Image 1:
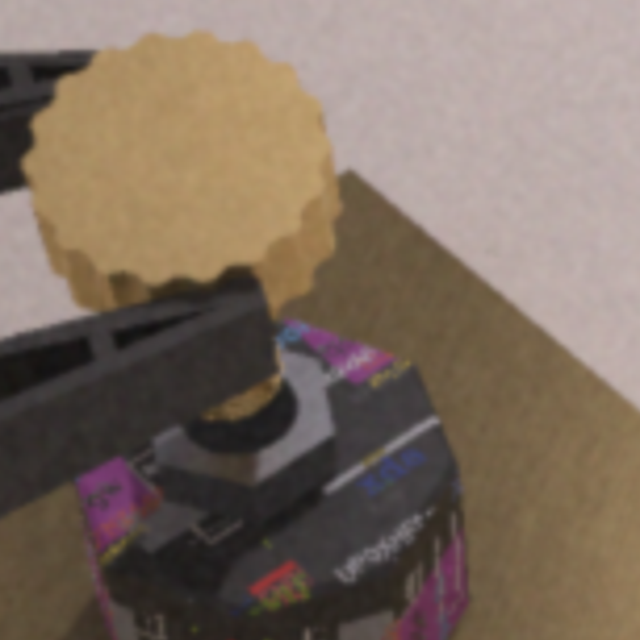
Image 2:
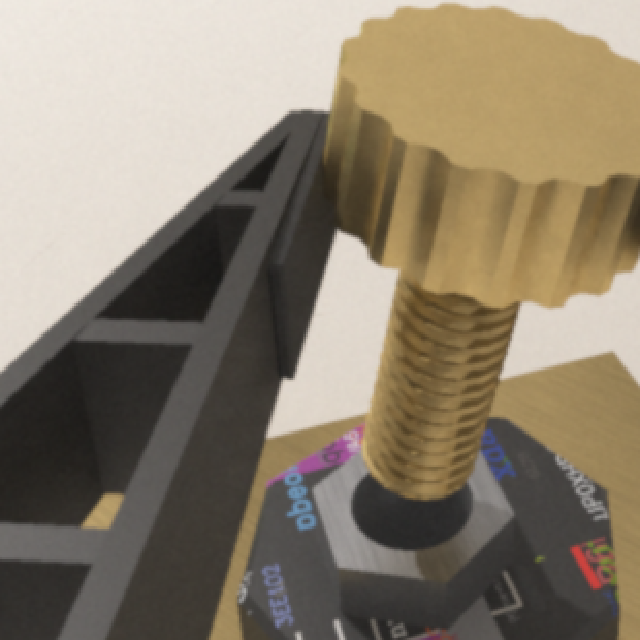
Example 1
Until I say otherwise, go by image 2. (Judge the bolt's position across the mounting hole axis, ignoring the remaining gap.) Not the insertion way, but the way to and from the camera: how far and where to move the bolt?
1.5 mm farther from the camera

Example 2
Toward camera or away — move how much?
1.5 mm away from the camera.

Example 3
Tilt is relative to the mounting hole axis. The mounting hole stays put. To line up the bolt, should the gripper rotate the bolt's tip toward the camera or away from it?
Rotate the tip 5.0° toward the camera.

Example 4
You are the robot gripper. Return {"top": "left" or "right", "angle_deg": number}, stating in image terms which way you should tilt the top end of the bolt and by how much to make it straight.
{"top": "left", "angle_deg": 11.4}

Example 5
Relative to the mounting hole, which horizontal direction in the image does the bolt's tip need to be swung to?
Right

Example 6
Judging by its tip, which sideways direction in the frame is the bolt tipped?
Left

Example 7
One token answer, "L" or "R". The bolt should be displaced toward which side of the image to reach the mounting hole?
L
